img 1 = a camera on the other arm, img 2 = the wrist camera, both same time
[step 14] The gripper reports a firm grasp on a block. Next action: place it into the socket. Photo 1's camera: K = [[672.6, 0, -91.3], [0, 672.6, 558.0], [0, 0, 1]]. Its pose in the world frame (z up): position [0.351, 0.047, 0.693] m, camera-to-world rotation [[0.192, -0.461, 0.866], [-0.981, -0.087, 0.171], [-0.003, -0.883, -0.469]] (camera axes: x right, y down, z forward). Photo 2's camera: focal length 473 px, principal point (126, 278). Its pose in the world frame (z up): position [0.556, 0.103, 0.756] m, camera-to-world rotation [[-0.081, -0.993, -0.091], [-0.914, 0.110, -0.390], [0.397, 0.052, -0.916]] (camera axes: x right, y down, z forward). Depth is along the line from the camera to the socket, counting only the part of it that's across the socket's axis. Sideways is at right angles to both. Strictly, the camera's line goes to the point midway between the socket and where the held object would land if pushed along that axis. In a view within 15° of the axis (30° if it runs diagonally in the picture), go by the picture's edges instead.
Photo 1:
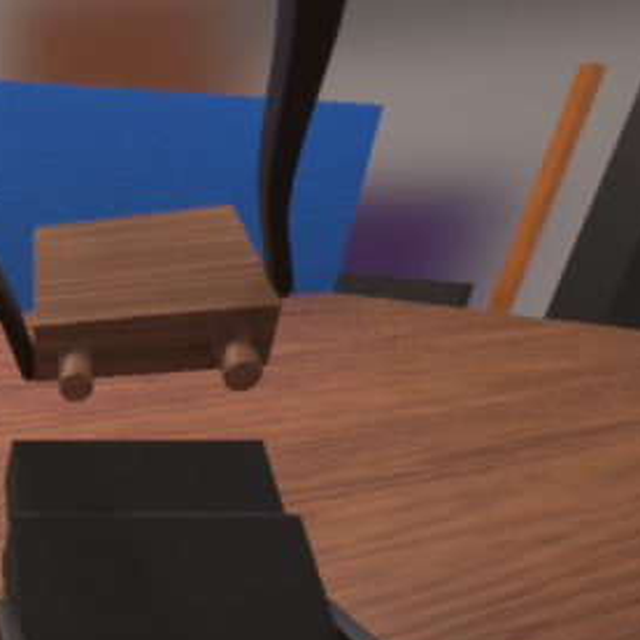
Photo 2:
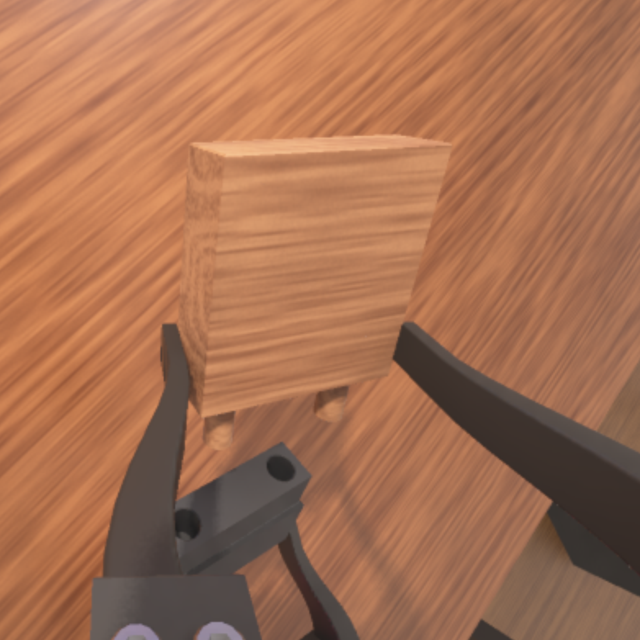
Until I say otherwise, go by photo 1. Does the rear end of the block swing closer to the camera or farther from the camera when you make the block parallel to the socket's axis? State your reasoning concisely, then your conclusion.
Tip at (158, 383)
50 mm back along its center line: (135, 278)
If it were straight, that would be at (123, 230)
The difference has a component of 44.4 px farther from the camera
At about 3.15 px/mm, that's 44.4 / 3.15 = 14.1 mm
Its rear end leans asin(14.1 / 50) = 16° that way, so its tip points closer to the camera
Answer: Closer
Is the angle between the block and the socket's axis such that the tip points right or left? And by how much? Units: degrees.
Left, 1 deg
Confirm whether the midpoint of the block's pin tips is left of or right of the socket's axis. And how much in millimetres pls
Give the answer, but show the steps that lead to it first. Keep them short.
Tip at (158, 383), socket at (127, 459)
Gap along the axis ≈ 22.0 mm
Pushed straight in, it lands at (177, 468)
Its miss has a component of 47.0 px right
Scale that way ≈ 5.46 px/mm
Offset = 47.0 / 5.46 = 8.6 mm
Answer: Right, 8.6 mm
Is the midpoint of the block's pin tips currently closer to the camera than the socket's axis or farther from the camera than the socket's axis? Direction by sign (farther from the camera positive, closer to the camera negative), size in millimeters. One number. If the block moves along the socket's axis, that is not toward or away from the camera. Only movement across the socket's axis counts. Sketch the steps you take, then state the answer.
Photo 1: tip at (158, 383), socket at (127, 459)
Photo 2: tip at (274, 427), socket at (235, 494)
Let g be the gap along the axis, d the offset away from photo 1's camera, and s the offset to the right in photo 1
s ≈ 8.6 mm
In photo 1 it looks 14.5 mm out along the axis: 0.82 g - 0.57 d + 0.02 s = 14.5
In photo 2 it looks 19.5 mm out along the axis: 0.47 g + 0.75 d + 0.46 s = 19.5
Solving: g = 22.2 mm, d = 6.8 mm
Answer: 6.8
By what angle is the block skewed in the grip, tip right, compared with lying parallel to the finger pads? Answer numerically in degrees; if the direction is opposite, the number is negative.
0
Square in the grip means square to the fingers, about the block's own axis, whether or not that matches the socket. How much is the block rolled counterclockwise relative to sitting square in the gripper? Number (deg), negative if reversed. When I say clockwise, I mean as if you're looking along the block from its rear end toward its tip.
16
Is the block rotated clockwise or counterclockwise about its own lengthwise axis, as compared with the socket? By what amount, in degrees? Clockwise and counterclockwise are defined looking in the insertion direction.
Clockwise, 10 deg
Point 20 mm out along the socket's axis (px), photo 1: (113, 381)
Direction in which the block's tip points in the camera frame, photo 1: [-0.13, 0.73, -0.67]
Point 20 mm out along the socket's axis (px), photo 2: (247, 457)
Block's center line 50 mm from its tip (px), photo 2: (304, 250)
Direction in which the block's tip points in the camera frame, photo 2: [-0.01, 0.91, 0.40]
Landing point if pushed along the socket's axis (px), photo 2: (258, 469)
